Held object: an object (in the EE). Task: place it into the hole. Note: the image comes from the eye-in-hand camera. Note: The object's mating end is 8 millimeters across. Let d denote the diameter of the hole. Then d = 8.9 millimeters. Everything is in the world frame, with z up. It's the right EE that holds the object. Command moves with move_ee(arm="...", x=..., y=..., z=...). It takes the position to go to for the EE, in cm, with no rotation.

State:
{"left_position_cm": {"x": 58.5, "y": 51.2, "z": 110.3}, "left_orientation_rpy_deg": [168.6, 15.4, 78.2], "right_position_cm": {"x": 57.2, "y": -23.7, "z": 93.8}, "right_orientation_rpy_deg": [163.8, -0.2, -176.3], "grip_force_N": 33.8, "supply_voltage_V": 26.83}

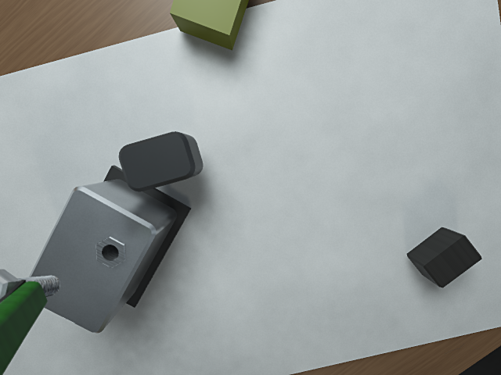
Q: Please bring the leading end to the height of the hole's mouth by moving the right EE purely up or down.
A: move_ee(arm="right", x=57.2, y=-23.7, z=90.3)
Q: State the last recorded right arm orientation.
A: [163.8, -0.2, -176.3]
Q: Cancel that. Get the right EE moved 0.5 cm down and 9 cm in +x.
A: move_ee(arm="right", x=66.2, y=-23.7, z=93.3)
